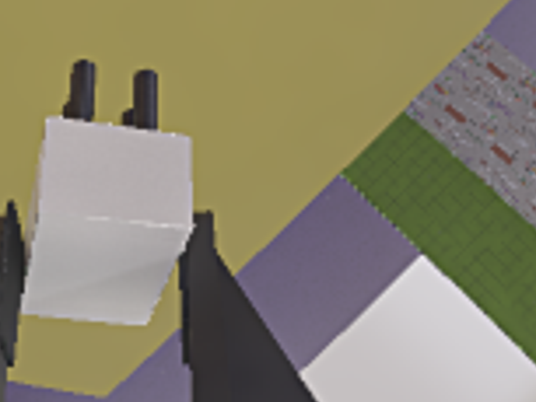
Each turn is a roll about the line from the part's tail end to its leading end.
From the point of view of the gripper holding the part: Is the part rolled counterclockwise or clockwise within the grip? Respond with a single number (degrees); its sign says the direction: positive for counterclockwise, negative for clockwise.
-15
